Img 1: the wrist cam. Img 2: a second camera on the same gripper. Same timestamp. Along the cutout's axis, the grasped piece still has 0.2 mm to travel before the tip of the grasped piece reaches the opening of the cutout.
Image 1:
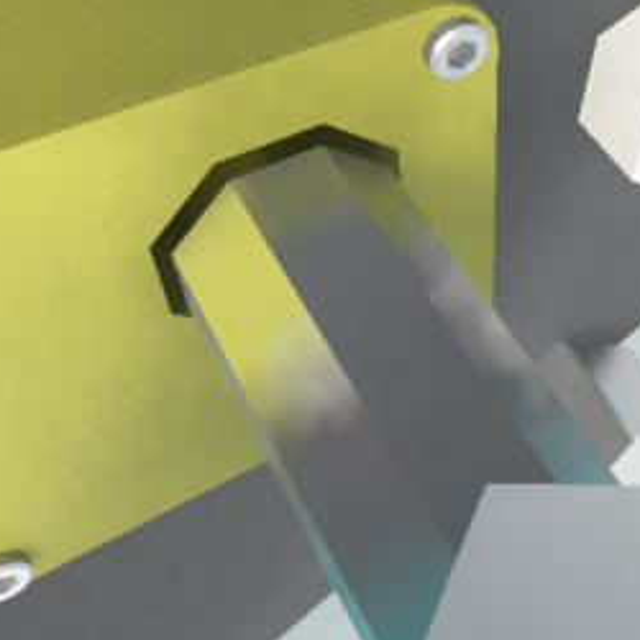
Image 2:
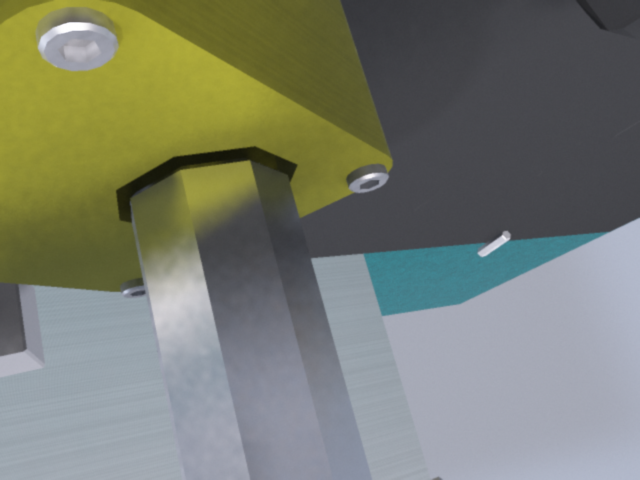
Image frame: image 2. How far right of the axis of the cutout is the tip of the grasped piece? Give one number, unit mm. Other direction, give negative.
0.0
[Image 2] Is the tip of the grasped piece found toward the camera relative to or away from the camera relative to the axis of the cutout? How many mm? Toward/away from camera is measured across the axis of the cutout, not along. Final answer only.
toward, 0.1 mm
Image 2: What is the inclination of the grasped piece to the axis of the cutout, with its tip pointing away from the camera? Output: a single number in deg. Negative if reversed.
0
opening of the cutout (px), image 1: (287, 230)
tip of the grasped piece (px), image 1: (287, 232)
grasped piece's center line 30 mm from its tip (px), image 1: (422, 448)
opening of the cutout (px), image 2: (207, 192)
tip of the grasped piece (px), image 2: (207, 193)
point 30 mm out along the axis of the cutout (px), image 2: (252, 385)
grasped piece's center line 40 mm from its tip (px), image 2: (270, 460)
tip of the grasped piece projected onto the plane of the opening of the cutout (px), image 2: (207, 192)
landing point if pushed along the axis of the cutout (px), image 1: (286, 230)
